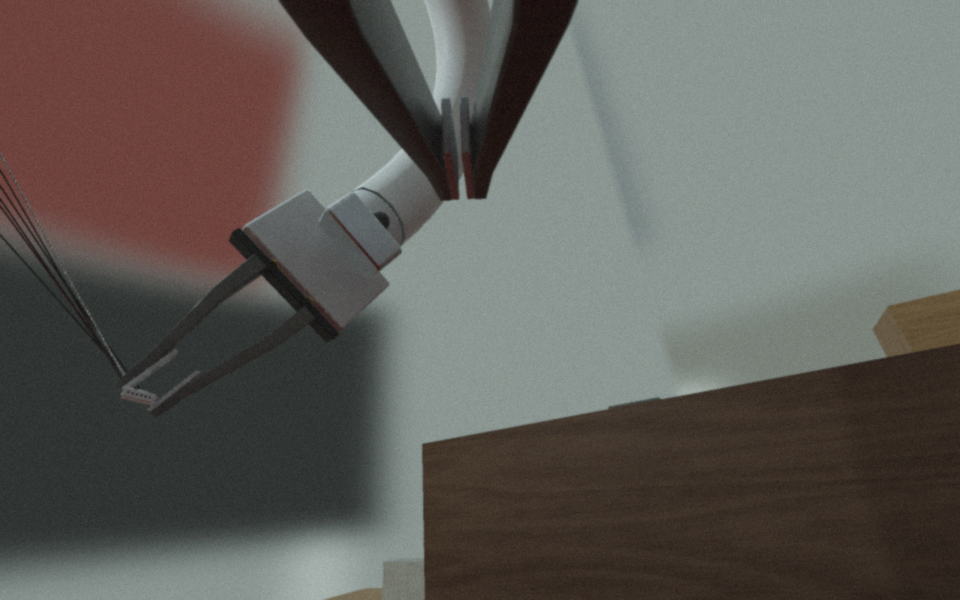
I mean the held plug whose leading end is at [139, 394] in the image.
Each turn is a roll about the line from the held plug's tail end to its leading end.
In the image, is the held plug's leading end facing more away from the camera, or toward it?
toward
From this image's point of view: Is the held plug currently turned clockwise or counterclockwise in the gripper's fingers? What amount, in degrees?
counterclockwise, 26.0°
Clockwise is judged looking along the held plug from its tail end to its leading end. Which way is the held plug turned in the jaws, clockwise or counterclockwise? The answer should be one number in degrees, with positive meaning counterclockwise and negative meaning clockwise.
-26.0
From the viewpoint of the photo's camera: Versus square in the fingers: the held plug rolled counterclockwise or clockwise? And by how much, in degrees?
counterclockwise, 26.0°
